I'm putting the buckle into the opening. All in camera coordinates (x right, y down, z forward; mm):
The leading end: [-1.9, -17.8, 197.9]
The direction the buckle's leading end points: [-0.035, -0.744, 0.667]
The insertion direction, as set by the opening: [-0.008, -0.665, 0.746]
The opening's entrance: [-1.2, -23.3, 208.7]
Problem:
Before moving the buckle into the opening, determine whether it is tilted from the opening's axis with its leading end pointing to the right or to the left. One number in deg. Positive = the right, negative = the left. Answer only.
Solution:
-1.6
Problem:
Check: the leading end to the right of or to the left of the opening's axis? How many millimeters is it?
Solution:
Left, 1 mm
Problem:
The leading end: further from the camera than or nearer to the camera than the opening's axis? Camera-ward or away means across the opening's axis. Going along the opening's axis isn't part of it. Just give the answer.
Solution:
Nearer
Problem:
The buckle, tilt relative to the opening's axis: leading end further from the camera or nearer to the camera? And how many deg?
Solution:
Nearer, 6.4°
